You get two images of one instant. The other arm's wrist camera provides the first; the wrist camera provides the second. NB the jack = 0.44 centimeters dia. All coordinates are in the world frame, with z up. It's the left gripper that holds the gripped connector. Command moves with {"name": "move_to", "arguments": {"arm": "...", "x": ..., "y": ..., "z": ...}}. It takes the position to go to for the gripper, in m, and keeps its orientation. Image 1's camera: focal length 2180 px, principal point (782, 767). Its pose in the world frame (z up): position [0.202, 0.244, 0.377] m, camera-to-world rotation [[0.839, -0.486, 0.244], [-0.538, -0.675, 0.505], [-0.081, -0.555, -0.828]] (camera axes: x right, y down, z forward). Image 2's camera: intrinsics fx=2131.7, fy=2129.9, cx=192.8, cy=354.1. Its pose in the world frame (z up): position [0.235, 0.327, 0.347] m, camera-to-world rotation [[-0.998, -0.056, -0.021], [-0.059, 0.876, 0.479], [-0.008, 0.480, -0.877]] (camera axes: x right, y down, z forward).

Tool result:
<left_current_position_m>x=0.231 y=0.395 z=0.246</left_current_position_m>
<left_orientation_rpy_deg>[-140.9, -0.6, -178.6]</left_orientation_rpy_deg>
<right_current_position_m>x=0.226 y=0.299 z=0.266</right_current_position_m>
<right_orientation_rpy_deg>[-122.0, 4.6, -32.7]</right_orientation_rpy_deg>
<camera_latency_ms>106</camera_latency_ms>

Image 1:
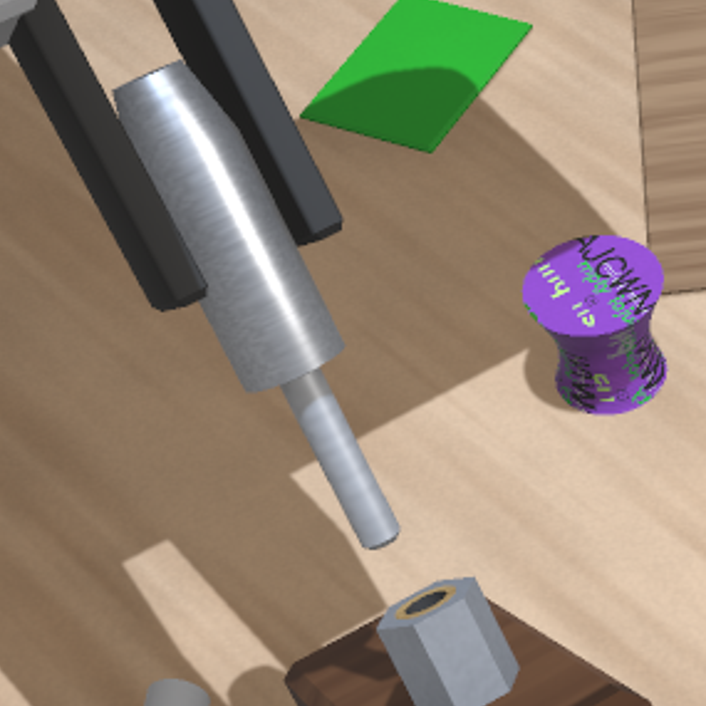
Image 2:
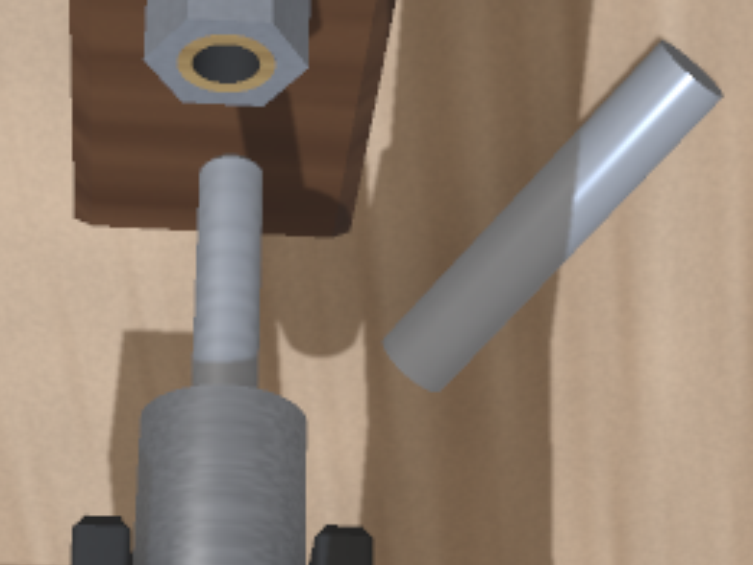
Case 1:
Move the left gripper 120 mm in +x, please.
{"name": "move_to", "arguments": {"arm": "left", "x": 0.351, "y": 0.395, "z": 0.246}}
